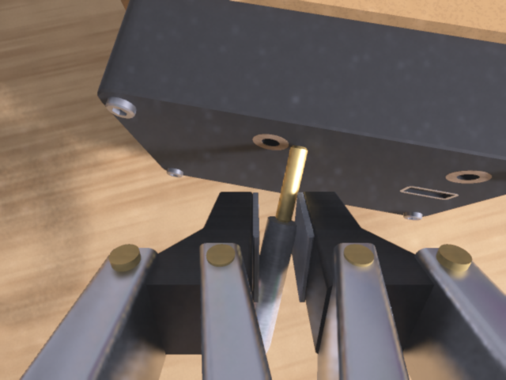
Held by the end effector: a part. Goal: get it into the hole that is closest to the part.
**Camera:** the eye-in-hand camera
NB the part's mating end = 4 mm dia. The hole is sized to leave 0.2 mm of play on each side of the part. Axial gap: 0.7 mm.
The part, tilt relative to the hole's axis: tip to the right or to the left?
right
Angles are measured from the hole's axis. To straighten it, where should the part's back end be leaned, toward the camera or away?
It should be leaned toward the camera.
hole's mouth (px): (270, 142)
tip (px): (299, 146)
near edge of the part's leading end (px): (299, 146)
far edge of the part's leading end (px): (299, 146)
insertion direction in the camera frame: [0.18, -0.95, 0.24]
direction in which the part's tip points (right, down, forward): [0.20, -0.97, -0.13]
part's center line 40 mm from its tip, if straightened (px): (270, 331)
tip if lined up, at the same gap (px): (270, 145)
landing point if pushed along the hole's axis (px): (300, 143)
